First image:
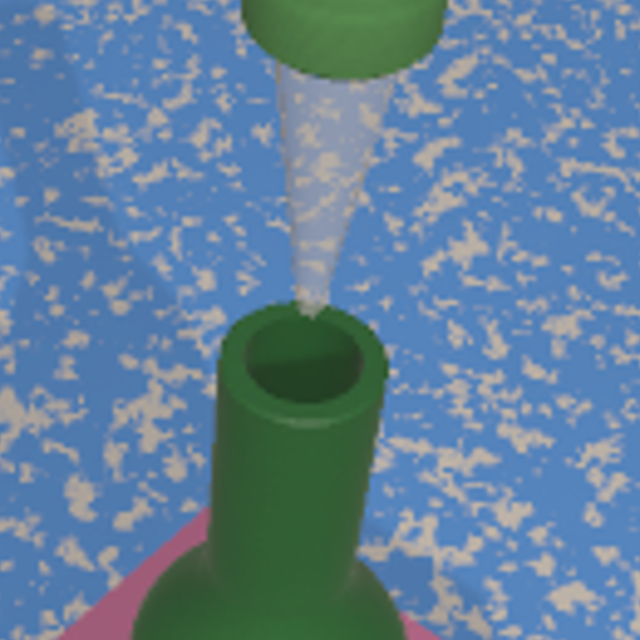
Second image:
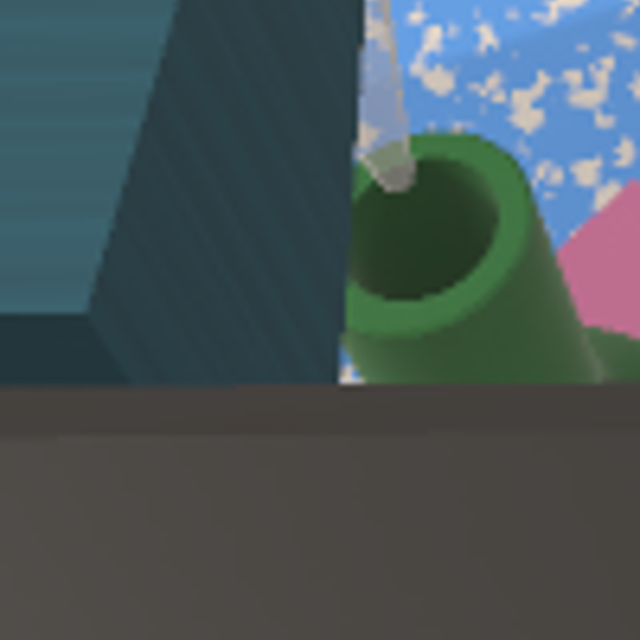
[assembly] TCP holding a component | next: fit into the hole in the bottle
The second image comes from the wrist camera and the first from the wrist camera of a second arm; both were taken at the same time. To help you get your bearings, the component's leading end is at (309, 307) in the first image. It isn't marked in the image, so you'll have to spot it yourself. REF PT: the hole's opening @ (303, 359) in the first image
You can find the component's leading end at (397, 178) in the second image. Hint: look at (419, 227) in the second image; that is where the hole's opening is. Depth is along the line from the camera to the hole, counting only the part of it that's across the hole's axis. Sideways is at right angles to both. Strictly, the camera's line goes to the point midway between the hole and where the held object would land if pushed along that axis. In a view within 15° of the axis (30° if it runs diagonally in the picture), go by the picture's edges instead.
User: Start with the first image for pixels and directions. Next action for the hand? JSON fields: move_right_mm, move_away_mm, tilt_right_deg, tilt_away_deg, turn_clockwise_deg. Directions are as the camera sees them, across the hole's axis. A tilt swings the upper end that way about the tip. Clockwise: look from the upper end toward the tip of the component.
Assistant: {"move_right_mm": 0.1, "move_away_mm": 0.0, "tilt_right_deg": 0, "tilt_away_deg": 0, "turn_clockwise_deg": 0}
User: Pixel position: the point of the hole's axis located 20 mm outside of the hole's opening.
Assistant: (322, 201)
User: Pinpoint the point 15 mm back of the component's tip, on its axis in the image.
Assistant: (323, 183)
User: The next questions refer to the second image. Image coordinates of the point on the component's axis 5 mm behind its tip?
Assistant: (381, 142)
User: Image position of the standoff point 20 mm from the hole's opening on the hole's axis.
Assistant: (354, 82)
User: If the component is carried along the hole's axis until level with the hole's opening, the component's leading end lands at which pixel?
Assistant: (419, 227)
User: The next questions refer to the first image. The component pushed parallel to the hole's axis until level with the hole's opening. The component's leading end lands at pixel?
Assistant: (303, 359)
